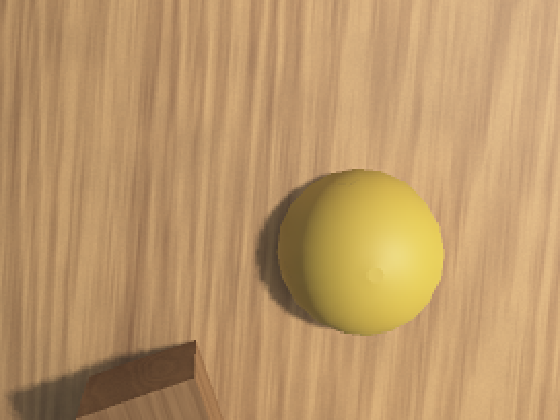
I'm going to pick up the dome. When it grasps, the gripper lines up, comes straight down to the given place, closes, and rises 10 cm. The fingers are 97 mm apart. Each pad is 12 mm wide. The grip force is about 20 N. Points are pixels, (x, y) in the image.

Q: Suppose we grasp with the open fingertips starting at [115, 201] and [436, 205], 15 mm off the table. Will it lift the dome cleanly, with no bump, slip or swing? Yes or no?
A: No
